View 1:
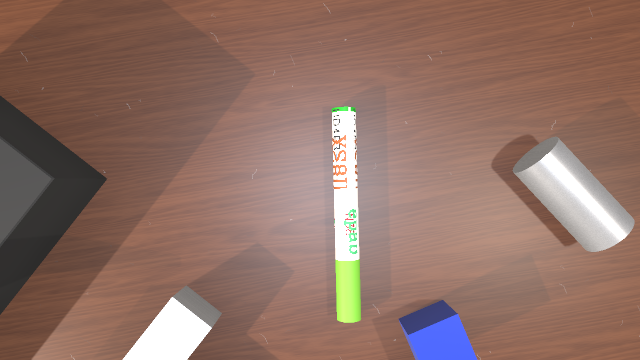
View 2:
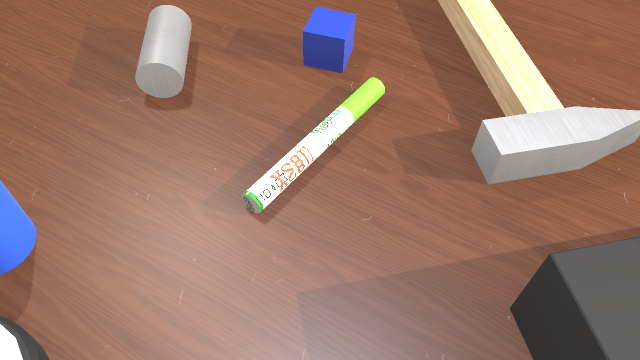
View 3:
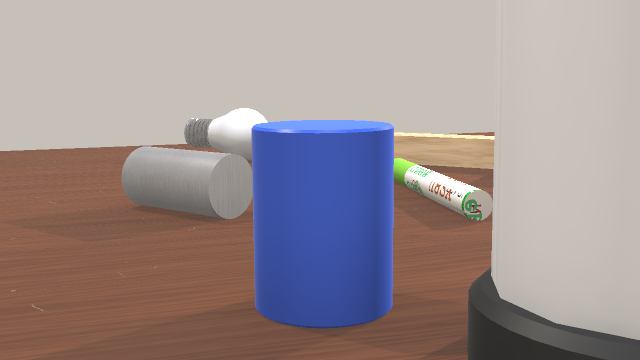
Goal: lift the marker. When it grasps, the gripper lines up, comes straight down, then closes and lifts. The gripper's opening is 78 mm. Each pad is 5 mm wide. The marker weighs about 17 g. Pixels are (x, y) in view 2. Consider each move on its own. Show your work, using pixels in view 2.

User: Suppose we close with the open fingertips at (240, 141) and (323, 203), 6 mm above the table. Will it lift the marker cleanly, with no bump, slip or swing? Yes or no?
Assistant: Way in: clear.
The fingers overlap it by 10 mm from their tips.
Width at the pads: 15 mm
Once gripped, the pads press on it head-on.
Weight: about 17 g
Center of mass: (319, 139), 38 mm horizontally from the middle of where it's gripped
The pads can hold that.
Answer: Yes

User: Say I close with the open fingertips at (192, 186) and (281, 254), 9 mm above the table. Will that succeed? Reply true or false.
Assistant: Way in: clear.
Between the pads: nothing. They close 12 mm to the side of it.
Answer: false
